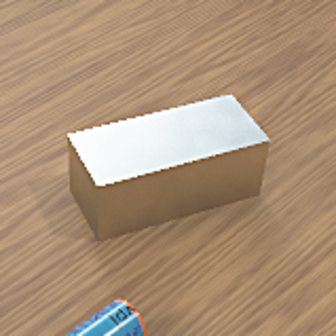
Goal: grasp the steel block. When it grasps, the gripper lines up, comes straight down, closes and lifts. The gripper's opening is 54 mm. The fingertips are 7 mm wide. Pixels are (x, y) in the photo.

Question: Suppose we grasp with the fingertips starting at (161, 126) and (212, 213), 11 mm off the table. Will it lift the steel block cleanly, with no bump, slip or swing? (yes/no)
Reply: yes
